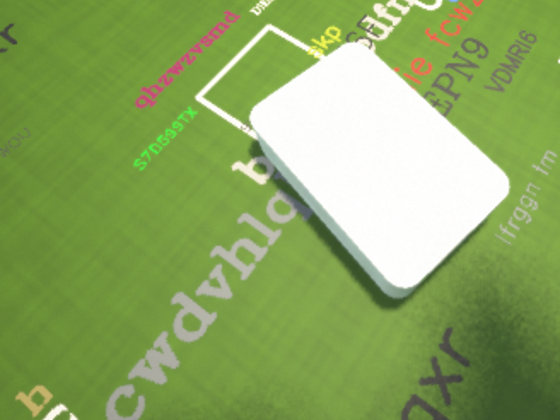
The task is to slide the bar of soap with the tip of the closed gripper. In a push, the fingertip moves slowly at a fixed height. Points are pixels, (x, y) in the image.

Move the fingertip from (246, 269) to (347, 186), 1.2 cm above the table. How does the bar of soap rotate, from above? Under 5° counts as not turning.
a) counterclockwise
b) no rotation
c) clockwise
b
